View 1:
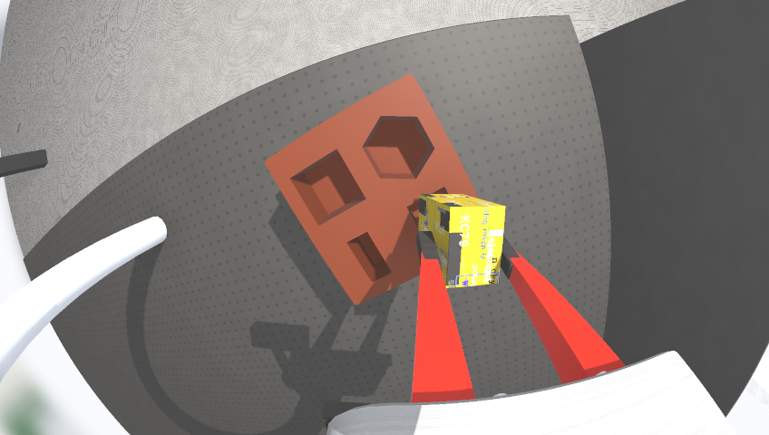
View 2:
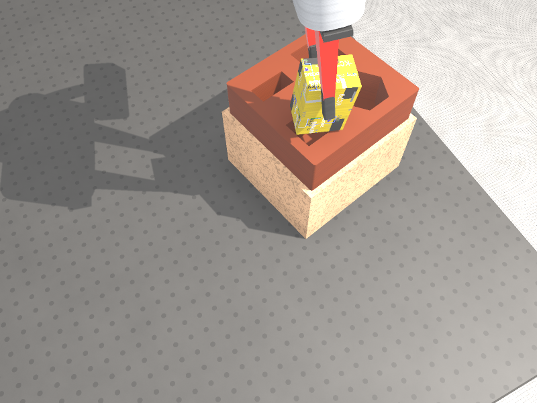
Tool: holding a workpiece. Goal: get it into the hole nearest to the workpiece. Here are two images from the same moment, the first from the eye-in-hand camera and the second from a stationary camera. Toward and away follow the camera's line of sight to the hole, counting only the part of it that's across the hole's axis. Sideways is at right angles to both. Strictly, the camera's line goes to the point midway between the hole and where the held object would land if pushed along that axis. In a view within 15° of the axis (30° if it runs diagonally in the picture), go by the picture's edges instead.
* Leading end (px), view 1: x=439, y=223
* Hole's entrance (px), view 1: x=438, y=221
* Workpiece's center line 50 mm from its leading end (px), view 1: x=462, y=238
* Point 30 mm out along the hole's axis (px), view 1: x=445, y=233
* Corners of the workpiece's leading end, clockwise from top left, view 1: x=419, y=193, x=460, y=193, x=457, y=250, x=417, y=252
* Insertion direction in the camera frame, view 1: [0.02, -0.25, 0.97]
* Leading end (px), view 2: x=316, y=117
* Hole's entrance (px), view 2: x=314, y=123
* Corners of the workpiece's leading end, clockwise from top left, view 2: x=289, y=105, x=334, y=101, x=342, y=130, x=296, y=134
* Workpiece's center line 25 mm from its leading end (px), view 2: x=320, y=103
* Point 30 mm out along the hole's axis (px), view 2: x=316, y=103
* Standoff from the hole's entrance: 7.5 mm
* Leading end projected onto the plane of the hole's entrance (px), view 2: x=315, y=122
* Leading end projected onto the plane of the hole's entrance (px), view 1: x=437, y=220
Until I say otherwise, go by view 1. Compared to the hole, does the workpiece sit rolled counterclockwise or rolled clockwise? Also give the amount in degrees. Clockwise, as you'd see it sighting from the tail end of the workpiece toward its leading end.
Clockwise, 30 deg
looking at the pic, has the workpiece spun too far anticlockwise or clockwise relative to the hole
clockwise
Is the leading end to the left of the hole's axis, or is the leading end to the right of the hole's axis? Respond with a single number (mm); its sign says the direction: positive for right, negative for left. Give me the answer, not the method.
-0.1
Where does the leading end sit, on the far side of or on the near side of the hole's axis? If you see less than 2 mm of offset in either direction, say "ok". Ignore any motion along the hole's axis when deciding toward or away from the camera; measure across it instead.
ok
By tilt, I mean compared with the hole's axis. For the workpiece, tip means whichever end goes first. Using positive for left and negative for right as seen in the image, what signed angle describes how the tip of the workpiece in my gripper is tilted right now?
9°
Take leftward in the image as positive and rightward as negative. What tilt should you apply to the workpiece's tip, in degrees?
-9°
